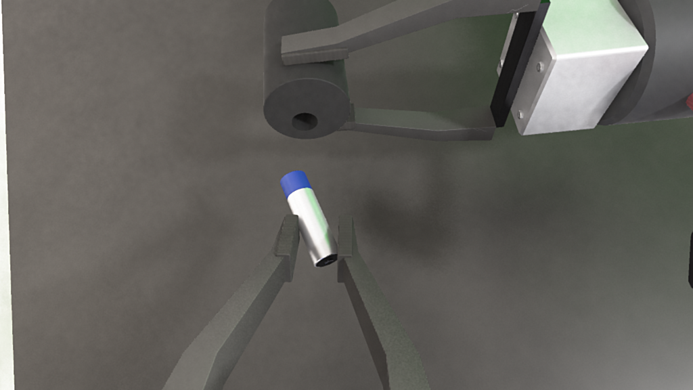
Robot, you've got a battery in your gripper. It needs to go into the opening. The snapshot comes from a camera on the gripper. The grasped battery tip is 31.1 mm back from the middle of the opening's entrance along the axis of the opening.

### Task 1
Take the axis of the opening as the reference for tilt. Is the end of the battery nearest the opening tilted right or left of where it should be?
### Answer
left

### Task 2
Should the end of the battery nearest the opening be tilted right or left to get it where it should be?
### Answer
right

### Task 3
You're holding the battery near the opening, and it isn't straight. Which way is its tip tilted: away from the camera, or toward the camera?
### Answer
toward

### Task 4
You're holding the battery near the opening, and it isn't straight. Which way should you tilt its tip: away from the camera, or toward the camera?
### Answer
away

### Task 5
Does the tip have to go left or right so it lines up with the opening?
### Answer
right

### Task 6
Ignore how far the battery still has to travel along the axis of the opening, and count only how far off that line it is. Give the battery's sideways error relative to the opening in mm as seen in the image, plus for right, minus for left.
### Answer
-8.1 mm

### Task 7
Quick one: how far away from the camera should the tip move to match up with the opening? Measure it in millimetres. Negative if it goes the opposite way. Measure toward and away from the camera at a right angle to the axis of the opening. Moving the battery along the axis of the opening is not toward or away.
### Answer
-9.1

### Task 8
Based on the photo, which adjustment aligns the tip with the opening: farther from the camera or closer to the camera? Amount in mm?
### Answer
closer, 9.1 mm
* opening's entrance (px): [304, 122]
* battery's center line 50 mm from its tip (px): [328, 260]
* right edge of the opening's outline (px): [317, 121]
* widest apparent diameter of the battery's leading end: 27 px
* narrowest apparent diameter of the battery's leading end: 13 px
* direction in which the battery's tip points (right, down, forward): [-0.40, -0.82, 0.41]
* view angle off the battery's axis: 60°
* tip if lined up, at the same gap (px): [307, 167]
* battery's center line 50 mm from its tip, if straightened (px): [296, 266]
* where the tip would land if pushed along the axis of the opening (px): [290, 133]
